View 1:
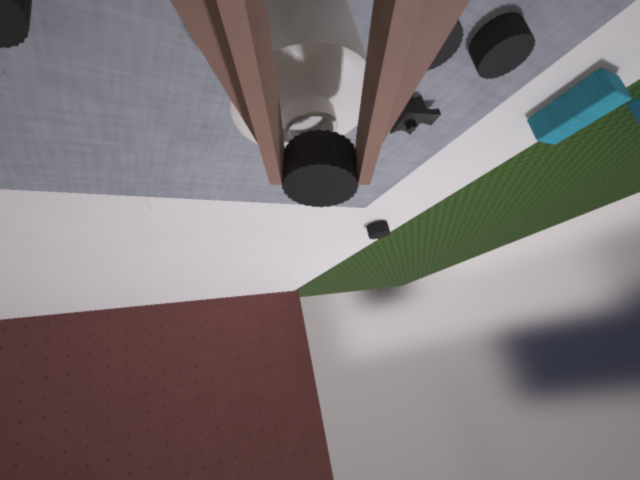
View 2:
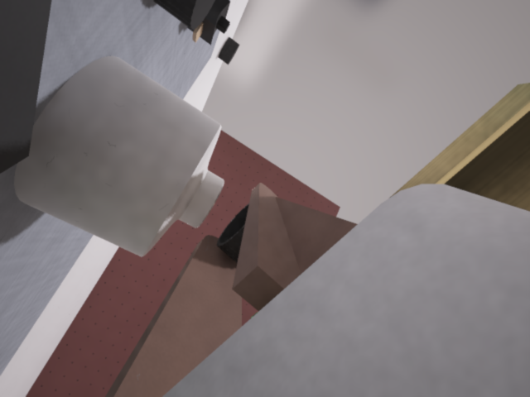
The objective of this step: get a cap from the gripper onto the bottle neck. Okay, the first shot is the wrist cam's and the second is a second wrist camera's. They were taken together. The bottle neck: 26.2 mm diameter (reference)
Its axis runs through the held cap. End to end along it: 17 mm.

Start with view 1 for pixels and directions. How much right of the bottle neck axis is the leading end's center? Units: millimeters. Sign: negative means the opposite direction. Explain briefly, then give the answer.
Leading end at (320, 155), bottle neck at (310, 132)
Gap along the axis ≈ 15.2 mm
Pushed straight on, it lands at (313, 126)
Its miss has a component of 4.0 px right
Scale that way ≈ 2.23 px/mm
Offset = 4.0 / 2.23 = 1.8 mm
Answer: 1.8
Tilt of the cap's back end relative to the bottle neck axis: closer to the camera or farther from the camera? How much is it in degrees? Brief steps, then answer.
If it were straight, the cap would be seen about 58° from end-on
It's seen about 51° from end-on
Its back end leans 58 - 51 = 7° closer to the camera, so its leading end points farther from the camera
Answer: closer, 7°
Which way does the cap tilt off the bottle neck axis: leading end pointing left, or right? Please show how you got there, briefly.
Leading end at (320, 155)
10 mm back along its center line: (320, 174)
If it were straight, that would be at (324, 175)
The difference has a component of 4.4 px left
At about 2.39 px/mm, that's 4.4 / 2.39 = 1.8 mm
Its back end leans asin(1.8 / 10) = 10° that way, so its leading end points right
Answer: right
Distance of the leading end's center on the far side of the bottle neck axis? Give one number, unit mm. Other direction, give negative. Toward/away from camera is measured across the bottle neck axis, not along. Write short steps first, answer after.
View 1: leading end at (320, 155), bottle neck at (310, 132)
View 2: leading end at (239, 220), bottle neck at (210, 203)
Let g be the gap along the axis, d the offset away from view 1's camera, and s the offset to the right in view 1
s ≈ 1.8 mm
In view 1 it looks 10.0 mm out along the axis: 0.81 g + 0.59 d = 10.0
In view 2 it looks 15.6 mm out along the axis: 0.99 g - 0.11 d + 0.06 s = 15.6
Solving: g = 15.2 mm, d = -3.9 mm
Answer: -3.9
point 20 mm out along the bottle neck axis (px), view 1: (319, 170)
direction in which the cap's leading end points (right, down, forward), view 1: [0.00, -0.91, 0.42]
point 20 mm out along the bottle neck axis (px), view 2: (245, 223)
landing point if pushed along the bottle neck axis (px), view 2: (211, 204)
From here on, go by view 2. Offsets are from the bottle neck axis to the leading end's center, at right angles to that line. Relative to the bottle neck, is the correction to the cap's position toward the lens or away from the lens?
Away from the lens
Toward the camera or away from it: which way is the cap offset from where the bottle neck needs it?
Toward
